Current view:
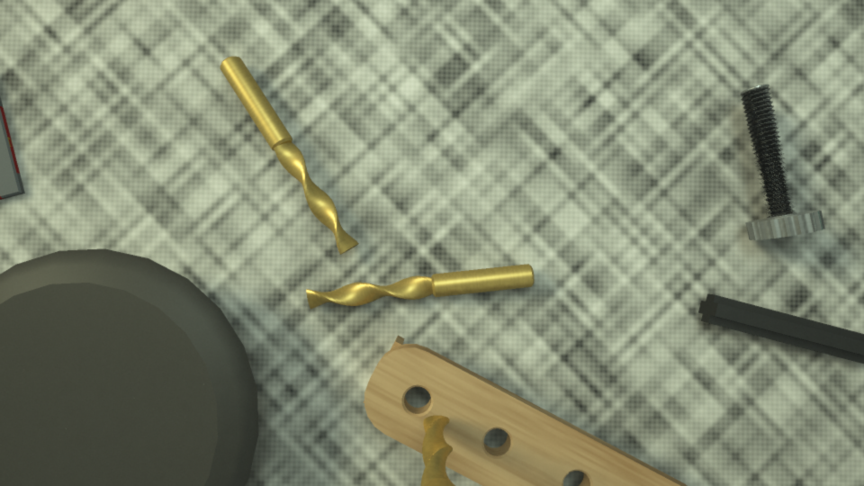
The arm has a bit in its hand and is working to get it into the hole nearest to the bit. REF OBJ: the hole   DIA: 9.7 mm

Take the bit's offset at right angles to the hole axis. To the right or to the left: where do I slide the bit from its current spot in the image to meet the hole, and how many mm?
To the left, 7 mm
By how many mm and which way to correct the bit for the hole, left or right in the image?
7 mm left
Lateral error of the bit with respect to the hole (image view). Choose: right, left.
Right
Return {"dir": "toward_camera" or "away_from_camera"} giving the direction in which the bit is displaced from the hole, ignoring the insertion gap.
{"dir": "away_from_camera"}
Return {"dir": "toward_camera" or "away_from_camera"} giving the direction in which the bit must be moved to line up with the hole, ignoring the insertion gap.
{"dir": "toward_camera"}
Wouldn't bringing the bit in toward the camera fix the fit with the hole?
Yes
